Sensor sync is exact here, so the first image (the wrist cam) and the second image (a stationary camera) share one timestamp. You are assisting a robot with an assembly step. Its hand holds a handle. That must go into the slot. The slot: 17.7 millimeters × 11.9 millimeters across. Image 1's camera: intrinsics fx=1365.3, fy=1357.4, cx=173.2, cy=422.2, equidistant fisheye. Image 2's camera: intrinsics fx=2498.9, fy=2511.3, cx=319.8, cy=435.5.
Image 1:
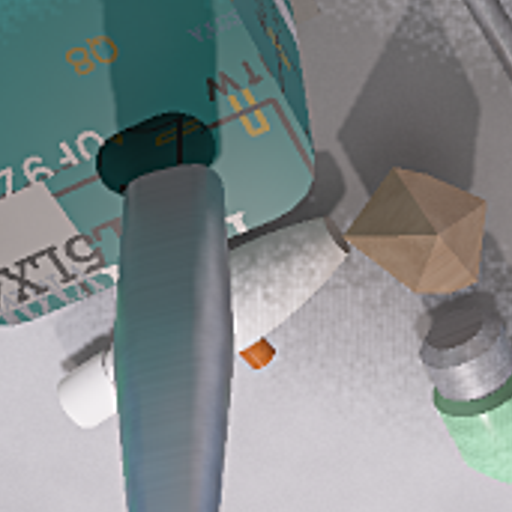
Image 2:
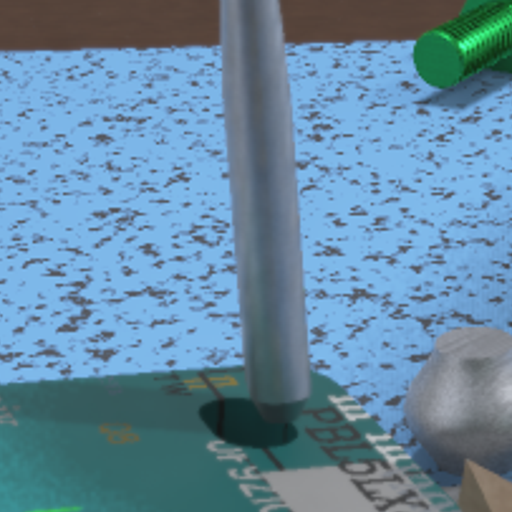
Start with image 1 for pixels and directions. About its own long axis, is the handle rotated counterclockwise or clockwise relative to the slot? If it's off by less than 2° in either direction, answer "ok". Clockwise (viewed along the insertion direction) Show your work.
Across its leading end, its midline runs from (144, 190) to (202, 176)
Matched to the slot, that would run from (147, 196) to (200, 171)
So it's rolled about 13° clockwise
Answer: Clockwise

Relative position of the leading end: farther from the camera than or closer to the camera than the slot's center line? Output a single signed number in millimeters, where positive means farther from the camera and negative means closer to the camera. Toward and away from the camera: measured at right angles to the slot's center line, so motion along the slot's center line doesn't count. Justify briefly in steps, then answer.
Image 1: leading end at (173, 183), slot at (155, 156)
Image 2: leading end at (280, 412), slot at (247, 422)
Let g be the gap along the axis, d the offset away from image 1's camera, and s the offset to the right in image 1
s ≈ 2.7 mm
In image 1 it looks 3.9 mm out along the axis: 0.54 g + 0.84 d - 0.01 s = 3.9
In image 2 it looks 1.7 mm out along the axis: 0.92 g - 0.06 d + 0.38 s = 1.7
Solving: g = 1.0 mm, d = 4.0 mm
Answer: +4.0

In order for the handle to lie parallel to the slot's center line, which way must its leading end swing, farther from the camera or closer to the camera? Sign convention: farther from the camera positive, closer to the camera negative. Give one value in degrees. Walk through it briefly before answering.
If it were straight, the handle would be seen about 34° from end-on
It's seen about 26° from end-on
Its rear end leans 34 - 26 = 8° closer to the camera, so its leading end points farther from the camera
Answer: -8

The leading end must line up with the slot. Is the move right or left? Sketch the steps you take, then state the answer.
Leading end at (173, 183), slot at (155, 156)
Gap along the axis ≈ 1.0 mm
Pushed straight in, it lands at (173, 180)
Its miss has a component of 18.8 px right
Scale that way ≈ 7.03 px/mm
Offset = 18.8 / 7.03 = 2.7 mm
Answer: Left
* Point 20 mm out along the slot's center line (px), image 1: (152, 238)
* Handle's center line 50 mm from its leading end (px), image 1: (173, 379)
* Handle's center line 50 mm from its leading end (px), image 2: (253, 56)
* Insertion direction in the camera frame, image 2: [-0.07, 0.92, 0.39]
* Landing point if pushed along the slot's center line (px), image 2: (279, 418)

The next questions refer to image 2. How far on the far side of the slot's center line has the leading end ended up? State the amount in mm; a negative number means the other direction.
+2.1

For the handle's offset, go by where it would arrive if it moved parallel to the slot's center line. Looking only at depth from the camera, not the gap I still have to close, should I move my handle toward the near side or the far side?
Toward the near side.
